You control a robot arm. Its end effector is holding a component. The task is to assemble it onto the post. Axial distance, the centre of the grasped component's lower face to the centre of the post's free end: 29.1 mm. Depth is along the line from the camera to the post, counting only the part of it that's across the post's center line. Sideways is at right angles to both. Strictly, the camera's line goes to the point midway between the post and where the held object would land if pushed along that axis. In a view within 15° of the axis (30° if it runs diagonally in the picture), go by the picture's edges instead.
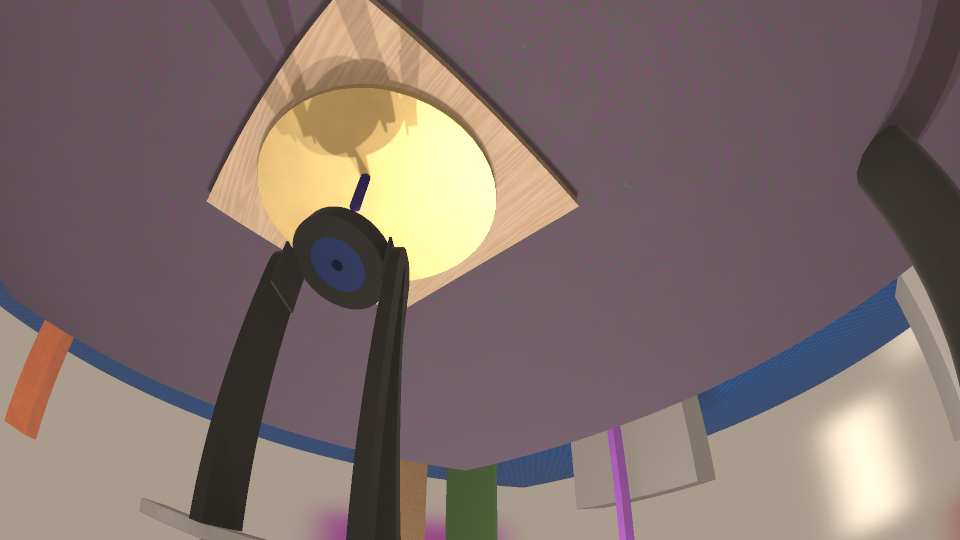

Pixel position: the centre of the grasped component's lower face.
(347, 254)

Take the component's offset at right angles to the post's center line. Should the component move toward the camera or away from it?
toward

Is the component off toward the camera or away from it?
away

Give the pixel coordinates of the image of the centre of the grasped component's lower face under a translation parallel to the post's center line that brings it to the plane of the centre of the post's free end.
(360, 212)

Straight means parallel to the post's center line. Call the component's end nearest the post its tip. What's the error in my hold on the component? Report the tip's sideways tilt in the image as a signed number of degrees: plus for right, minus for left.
19°

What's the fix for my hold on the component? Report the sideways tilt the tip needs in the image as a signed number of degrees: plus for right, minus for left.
-19°

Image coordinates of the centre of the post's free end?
(354, 208)

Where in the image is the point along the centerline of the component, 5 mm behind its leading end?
(341, 260)

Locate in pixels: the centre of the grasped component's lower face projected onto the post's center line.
(340, 250)

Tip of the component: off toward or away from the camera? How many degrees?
Away, 8°

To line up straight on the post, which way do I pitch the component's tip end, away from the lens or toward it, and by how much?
Toward the lens, 8°

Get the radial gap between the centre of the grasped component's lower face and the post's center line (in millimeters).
3.8
